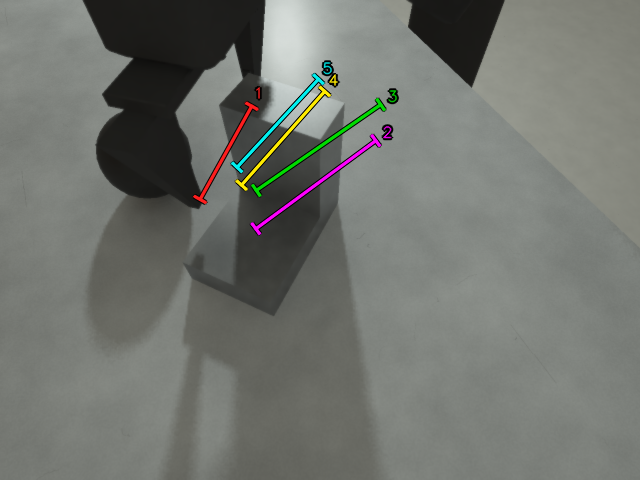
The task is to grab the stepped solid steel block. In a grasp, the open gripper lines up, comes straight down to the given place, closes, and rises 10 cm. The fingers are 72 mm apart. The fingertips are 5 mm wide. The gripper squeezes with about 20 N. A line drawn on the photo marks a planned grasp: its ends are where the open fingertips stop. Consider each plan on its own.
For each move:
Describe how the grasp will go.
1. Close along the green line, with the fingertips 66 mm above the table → It slips out as the fingers close.
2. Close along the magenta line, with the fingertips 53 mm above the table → The fingers miss it, and close on air.
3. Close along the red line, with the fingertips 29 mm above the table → The fingers miss it, and close on air.
